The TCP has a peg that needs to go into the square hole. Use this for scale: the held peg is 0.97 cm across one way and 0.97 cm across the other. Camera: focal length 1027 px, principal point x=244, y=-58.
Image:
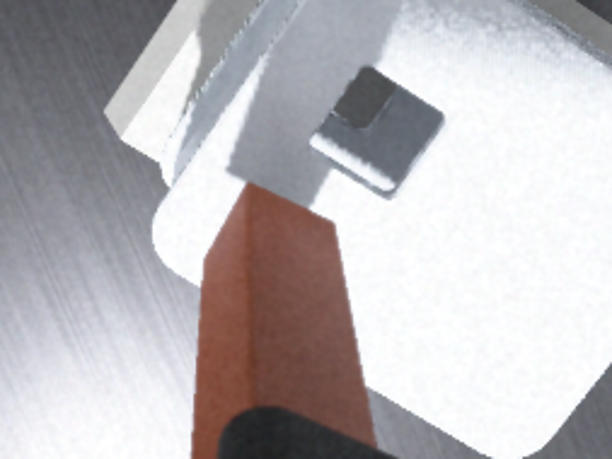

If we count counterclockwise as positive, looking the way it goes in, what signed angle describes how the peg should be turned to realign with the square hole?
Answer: -6°
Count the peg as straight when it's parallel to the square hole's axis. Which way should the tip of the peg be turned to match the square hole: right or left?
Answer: Left
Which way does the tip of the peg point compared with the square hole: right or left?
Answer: Right
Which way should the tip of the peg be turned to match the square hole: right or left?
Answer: Left
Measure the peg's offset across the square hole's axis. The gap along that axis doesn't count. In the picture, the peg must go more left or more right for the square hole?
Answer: More right
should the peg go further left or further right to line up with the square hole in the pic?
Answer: further right
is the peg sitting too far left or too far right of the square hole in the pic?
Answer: too far left
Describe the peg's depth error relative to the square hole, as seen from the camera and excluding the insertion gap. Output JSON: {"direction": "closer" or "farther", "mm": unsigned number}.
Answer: {"direction": "farther", "mm": 5.3}
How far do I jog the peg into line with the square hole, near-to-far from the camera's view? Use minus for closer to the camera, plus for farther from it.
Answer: -5.3 mm
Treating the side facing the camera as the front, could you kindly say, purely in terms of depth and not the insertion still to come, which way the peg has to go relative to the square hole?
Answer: Toward the front
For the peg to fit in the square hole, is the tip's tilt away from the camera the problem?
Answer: No
